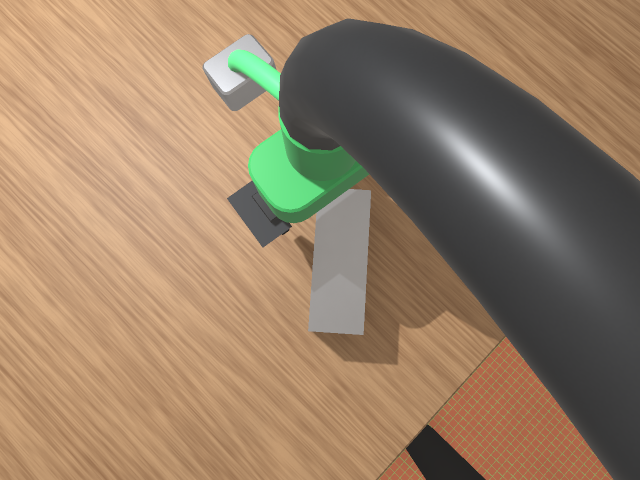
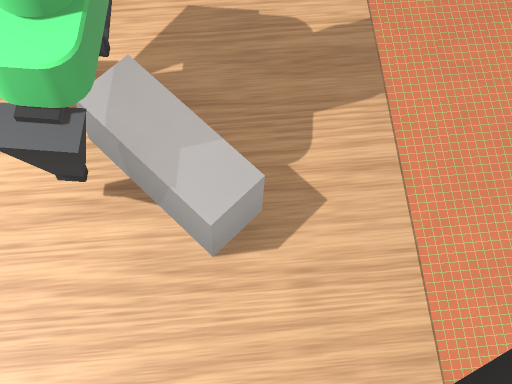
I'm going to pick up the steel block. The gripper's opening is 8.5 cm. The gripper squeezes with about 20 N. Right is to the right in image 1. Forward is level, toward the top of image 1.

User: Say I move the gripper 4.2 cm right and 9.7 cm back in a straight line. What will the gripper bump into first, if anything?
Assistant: The steel block
